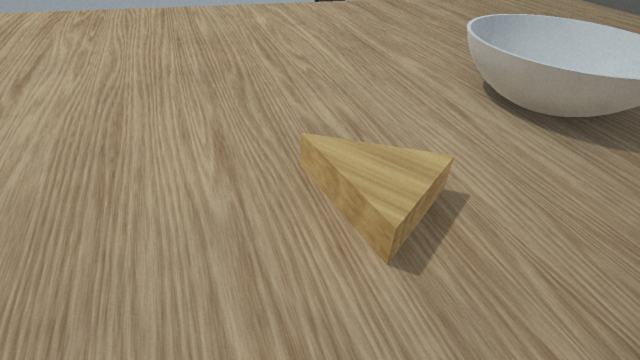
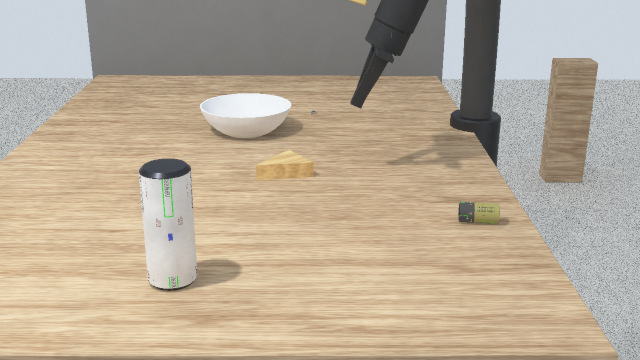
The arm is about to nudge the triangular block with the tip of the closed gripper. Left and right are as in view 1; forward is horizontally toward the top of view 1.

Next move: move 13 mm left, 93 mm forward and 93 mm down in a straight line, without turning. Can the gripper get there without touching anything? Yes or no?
No
